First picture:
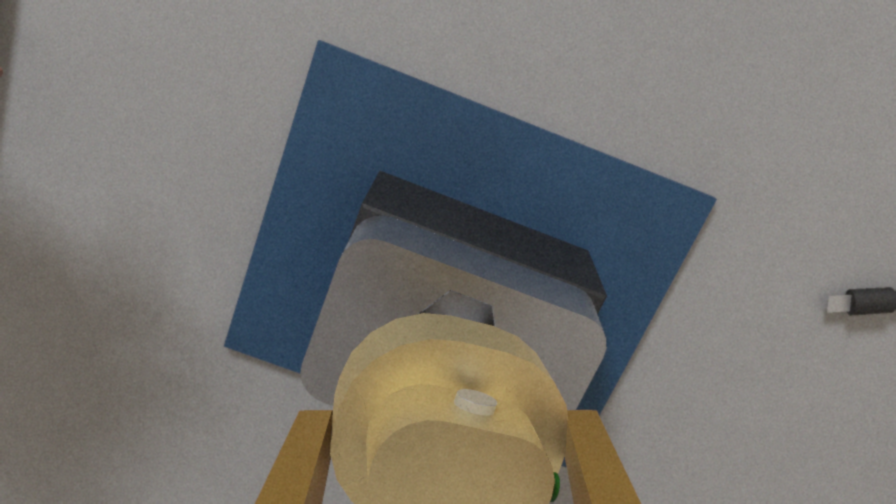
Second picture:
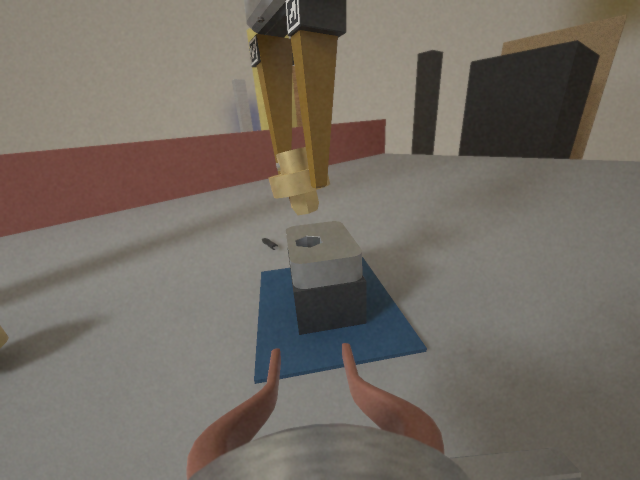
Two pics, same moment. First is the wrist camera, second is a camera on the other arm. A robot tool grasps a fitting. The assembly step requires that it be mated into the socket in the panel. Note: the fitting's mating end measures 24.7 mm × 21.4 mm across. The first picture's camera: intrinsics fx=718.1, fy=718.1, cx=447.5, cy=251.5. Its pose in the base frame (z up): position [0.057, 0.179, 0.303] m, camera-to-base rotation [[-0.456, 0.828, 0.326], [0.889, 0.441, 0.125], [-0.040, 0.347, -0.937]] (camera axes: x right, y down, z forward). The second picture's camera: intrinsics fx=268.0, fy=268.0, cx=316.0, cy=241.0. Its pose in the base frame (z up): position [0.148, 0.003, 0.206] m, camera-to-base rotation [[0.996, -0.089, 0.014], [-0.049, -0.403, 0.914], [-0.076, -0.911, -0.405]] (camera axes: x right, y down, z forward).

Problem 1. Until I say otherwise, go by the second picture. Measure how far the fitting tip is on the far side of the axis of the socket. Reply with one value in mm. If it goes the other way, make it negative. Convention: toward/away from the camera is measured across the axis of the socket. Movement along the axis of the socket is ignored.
-5

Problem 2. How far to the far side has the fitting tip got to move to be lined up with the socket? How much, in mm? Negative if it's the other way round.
5

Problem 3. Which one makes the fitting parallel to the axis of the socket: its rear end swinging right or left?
Right

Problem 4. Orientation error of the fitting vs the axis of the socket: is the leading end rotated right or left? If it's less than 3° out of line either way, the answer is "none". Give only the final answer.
Right

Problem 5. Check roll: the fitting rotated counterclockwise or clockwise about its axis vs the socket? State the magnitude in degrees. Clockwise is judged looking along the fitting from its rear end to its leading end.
Counterclockwise, 4°

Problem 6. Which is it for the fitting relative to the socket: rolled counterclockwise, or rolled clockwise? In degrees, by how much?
Counterclockwise, 4°

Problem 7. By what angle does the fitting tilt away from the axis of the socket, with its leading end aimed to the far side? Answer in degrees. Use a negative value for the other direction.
-7
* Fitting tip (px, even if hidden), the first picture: [434, 374]
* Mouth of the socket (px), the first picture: [457, 330]
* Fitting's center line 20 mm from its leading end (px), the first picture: [444, 412]
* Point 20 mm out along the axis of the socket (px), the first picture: [455, 364]
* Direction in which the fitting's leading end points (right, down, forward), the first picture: [-0.13, -0.27, 0.95]
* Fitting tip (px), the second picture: [306, 211]
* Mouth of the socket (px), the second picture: [308, 241]
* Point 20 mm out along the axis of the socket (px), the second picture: [306, 219]
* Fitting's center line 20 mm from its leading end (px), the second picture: [300, 187]
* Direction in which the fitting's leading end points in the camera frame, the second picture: [0.23, 0.93, 0.30]
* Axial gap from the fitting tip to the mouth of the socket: 29 mm
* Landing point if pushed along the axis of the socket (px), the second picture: [309, 243]
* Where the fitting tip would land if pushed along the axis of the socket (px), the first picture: [440, 325]
